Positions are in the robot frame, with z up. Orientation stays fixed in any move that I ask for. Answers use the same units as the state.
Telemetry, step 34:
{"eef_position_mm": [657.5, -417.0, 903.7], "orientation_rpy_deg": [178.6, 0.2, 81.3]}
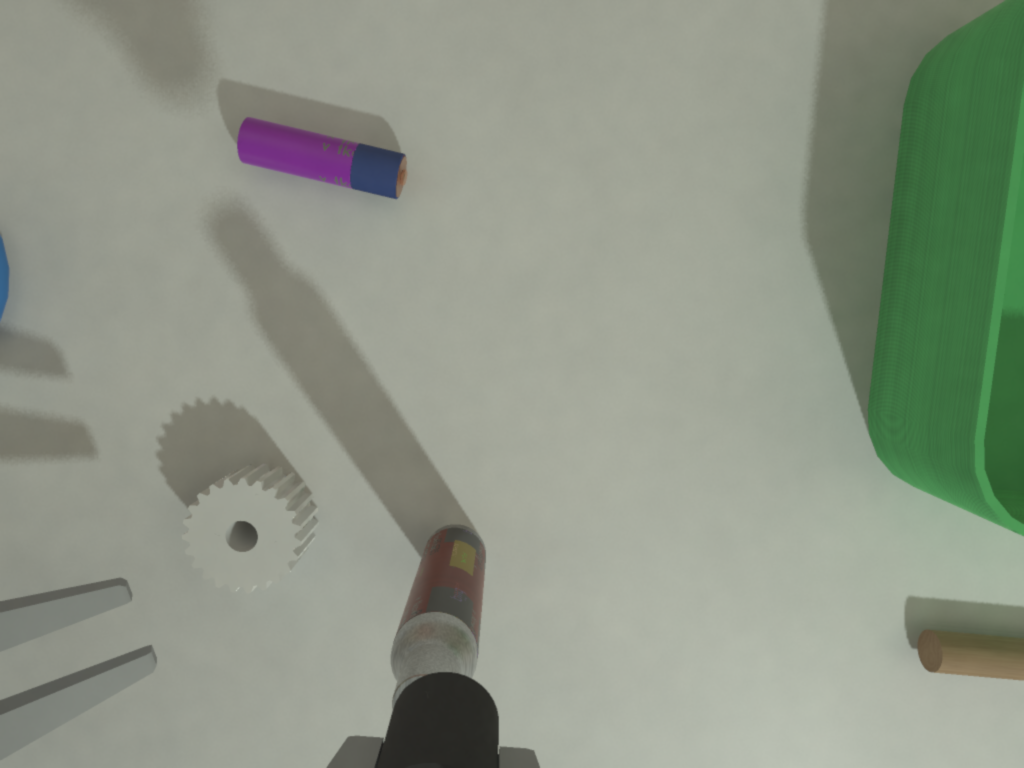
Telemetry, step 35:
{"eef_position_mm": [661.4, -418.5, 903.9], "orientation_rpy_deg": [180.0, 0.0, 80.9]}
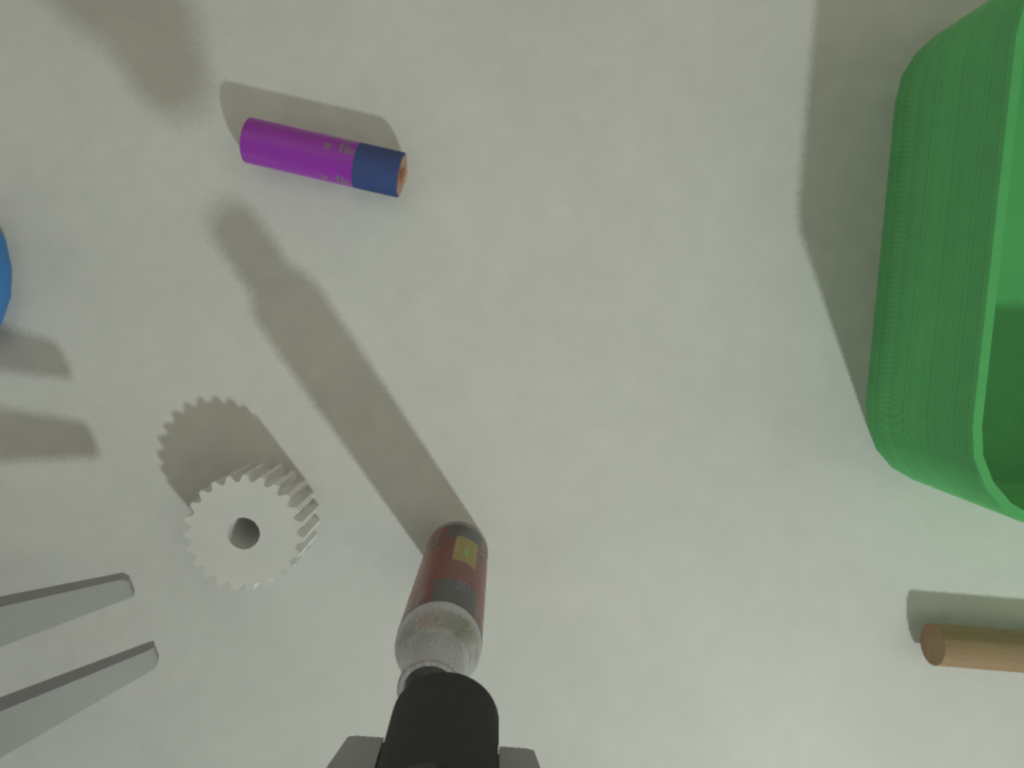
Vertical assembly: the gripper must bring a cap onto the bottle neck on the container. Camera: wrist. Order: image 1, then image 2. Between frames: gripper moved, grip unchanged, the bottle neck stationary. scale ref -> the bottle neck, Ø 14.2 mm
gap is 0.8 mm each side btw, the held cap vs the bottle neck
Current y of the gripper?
-418.5 mm
